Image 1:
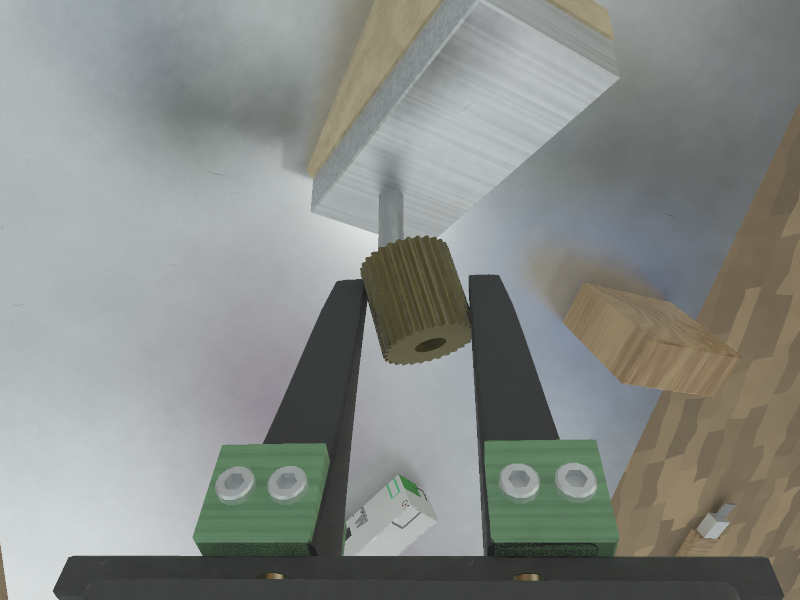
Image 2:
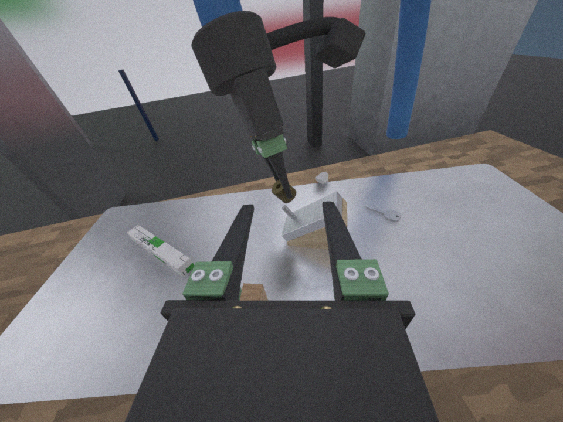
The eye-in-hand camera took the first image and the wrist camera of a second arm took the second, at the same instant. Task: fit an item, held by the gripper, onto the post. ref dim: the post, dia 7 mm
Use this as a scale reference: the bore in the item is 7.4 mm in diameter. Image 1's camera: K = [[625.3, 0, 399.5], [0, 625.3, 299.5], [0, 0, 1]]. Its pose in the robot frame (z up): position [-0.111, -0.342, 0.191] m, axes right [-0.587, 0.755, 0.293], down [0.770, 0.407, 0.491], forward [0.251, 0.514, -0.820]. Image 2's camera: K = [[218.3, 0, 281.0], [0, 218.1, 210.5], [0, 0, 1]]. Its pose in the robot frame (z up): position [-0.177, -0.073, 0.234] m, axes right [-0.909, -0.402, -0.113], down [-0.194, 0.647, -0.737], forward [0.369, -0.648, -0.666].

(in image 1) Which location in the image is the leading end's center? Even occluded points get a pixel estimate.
[404, 261]
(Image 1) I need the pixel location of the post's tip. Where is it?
[390, 267]
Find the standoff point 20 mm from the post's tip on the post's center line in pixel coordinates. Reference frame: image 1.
[390, 335]
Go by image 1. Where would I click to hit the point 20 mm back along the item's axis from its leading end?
[427, 335]
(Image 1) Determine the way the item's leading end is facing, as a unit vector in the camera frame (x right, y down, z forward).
[-0.26, -0.87, 0.41]
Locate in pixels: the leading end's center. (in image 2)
[289, 196]
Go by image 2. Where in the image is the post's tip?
[283, 207]
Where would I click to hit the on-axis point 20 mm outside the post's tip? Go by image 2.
[273, 196]
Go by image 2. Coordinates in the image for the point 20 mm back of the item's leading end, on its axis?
[279, 187]
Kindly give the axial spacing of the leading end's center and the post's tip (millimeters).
8 mm
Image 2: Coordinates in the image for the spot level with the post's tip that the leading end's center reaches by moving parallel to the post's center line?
[293, 200]
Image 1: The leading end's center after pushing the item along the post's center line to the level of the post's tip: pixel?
[404, 234]
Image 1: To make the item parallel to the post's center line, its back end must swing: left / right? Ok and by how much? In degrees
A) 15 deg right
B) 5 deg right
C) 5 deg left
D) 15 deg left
D
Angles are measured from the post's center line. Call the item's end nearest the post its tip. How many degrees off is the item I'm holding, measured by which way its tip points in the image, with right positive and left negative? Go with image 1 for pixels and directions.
-15°
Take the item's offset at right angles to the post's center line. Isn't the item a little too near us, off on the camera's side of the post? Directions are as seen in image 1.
Yes
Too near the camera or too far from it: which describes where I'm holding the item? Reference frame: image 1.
Too near the camera.
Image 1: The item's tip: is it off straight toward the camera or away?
Toward, by 3°.
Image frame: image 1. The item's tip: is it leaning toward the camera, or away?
toward
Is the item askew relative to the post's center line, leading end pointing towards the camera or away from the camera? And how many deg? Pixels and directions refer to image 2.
Away, 15 deg
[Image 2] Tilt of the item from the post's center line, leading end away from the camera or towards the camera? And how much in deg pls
Away, 15 deg
